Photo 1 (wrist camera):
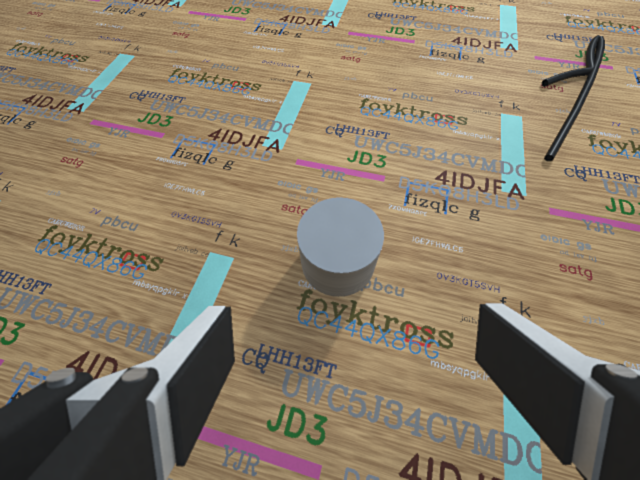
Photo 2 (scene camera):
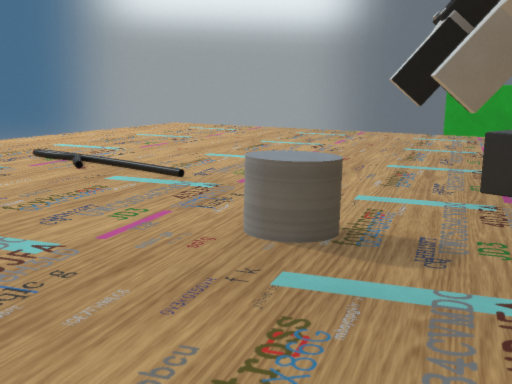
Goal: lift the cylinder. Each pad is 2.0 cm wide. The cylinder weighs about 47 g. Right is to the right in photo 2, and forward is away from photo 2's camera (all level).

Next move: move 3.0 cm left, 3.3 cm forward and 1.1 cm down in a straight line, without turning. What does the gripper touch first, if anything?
Nothing
